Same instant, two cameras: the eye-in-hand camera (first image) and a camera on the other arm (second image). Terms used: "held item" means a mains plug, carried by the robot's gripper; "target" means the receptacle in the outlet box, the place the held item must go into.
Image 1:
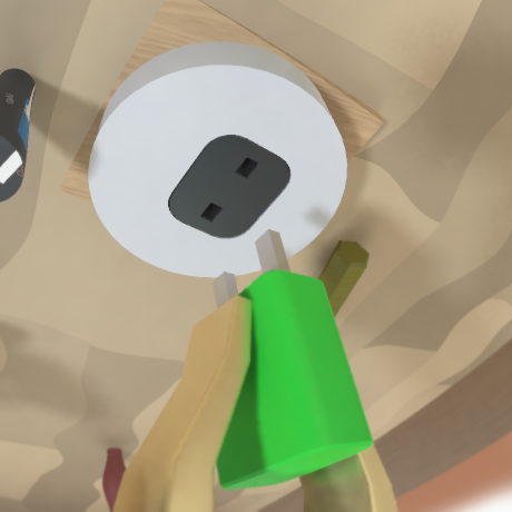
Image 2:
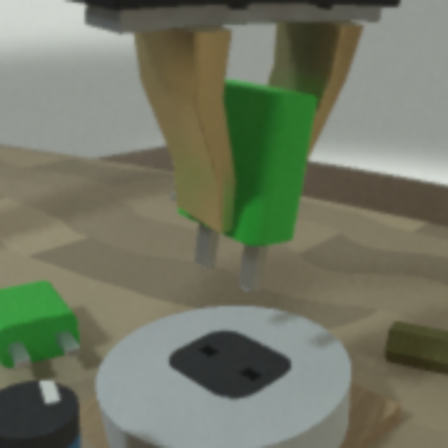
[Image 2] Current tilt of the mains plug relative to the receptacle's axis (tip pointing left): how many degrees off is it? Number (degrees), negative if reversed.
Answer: 11
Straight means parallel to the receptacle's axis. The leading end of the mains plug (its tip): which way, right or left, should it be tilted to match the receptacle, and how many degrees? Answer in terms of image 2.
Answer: Right, 11°
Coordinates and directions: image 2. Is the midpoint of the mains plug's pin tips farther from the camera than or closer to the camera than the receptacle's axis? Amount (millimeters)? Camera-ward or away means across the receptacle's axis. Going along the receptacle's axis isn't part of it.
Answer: Farther, 2.2 mm
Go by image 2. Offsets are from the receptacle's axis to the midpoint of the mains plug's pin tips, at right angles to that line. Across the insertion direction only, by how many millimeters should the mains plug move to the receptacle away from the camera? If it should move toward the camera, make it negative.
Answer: -2.2 mm
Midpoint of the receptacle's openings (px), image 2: [229, 361]
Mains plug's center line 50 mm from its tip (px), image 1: [282, 422]
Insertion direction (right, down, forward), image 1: [-0.12, -0.63, 0.76]
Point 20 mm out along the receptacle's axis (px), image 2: [225, 311]
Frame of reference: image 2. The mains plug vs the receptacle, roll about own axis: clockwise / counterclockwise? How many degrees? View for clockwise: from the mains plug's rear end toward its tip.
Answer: 0°
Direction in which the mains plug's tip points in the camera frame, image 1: [-0.21, -0.75, 0.63]
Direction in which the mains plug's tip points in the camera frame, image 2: [-0.14, 0.92, 0.36]
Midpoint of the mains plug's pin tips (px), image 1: [243, 257]
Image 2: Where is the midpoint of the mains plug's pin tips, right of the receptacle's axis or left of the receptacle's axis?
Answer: Right
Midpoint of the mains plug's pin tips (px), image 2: [225, 276]
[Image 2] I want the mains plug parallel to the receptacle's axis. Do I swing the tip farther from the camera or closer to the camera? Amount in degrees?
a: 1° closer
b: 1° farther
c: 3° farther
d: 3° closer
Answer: c
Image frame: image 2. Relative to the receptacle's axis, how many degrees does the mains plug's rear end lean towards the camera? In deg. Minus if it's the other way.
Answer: -3
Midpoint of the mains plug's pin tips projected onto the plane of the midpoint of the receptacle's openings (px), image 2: [231, 357]
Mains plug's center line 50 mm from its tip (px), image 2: [247, 125]
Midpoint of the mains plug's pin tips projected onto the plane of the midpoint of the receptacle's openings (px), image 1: [235, 191]
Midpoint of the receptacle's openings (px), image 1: [228, 190]
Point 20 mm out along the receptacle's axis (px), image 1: [232, 229]
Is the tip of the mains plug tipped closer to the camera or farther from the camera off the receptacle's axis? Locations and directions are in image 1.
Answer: Closer
